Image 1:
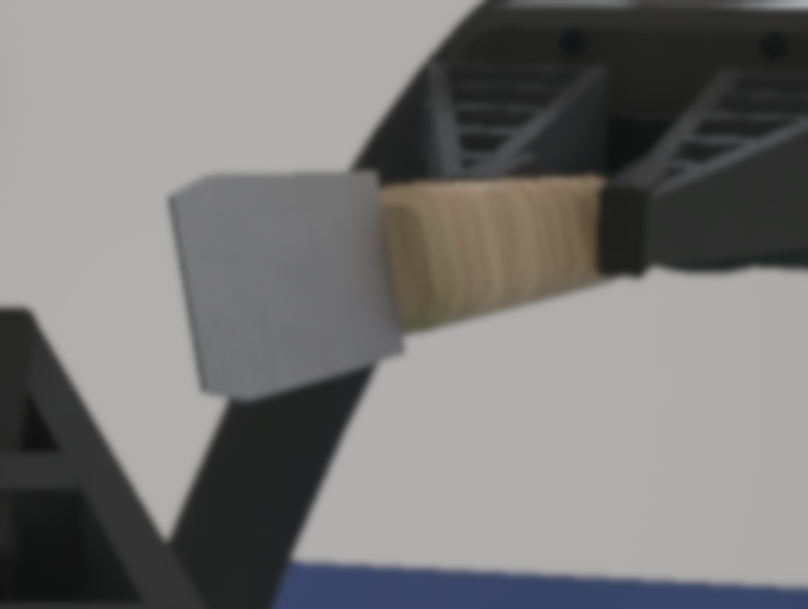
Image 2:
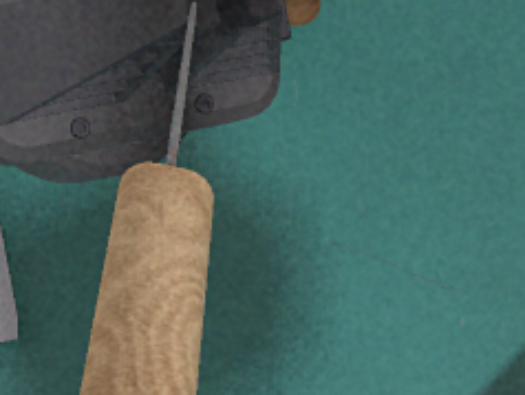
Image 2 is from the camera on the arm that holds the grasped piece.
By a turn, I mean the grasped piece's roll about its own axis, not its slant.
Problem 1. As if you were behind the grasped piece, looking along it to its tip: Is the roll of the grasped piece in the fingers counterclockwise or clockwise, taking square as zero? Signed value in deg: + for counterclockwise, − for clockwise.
-13

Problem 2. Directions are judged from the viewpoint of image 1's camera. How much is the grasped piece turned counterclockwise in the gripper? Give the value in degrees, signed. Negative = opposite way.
+13
